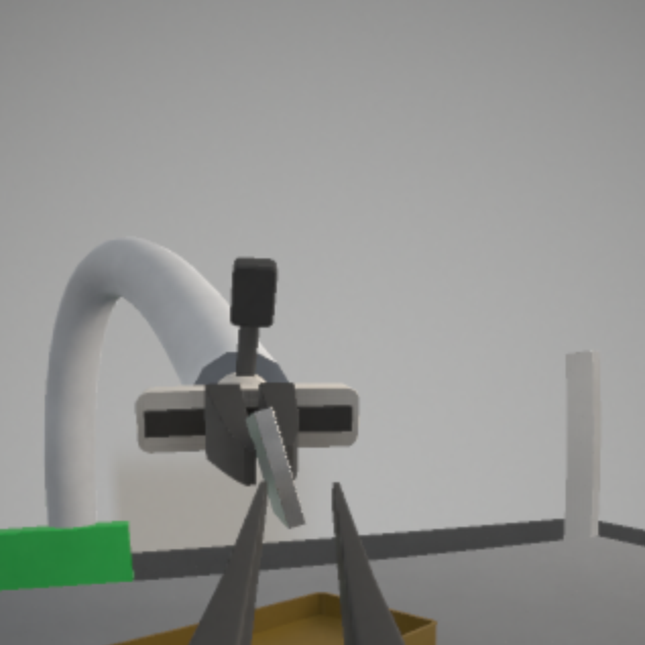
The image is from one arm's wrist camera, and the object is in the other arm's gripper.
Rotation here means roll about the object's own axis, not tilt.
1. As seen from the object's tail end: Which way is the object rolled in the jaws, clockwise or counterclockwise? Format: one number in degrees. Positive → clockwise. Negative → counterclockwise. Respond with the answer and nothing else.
+15.0

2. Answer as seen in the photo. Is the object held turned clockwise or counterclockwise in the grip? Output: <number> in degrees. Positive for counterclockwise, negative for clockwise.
+15.0
